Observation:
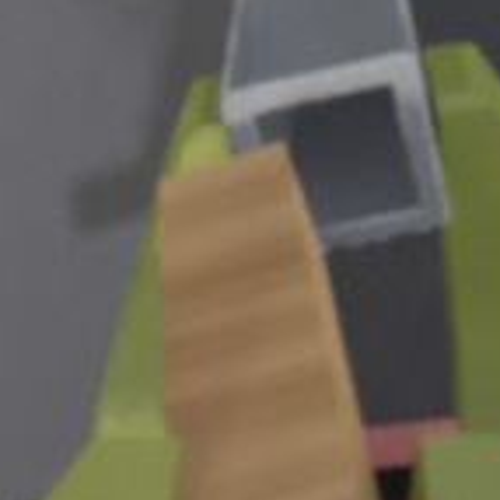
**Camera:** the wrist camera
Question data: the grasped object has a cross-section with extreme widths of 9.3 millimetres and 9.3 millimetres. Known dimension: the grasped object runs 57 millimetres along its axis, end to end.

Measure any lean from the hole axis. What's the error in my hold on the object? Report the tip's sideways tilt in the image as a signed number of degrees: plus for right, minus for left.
-7°
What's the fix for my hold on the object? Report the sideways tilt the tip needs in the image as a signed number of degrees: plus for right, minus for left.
7°
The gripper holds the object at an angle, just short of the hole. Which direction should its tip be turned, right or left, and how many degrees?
Right, 7 degrees
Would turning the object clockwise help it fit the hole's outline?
Yes.
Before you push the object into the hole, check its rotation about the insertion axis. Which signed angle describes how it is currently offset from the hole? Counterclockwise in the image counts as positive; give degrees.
+3°
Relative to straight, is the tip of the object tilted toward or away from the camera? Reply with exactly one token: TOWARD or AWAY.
TOWARD
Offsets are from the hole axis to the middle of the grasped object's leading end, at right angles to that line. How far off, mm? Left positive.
7 mm
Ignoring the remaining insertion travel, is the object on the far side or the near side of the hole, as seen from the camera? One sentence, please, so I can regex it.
It is on the far side.
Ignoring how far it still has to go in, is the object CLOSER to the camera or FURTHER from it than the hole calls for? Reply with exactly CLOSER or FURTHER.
FURTHER
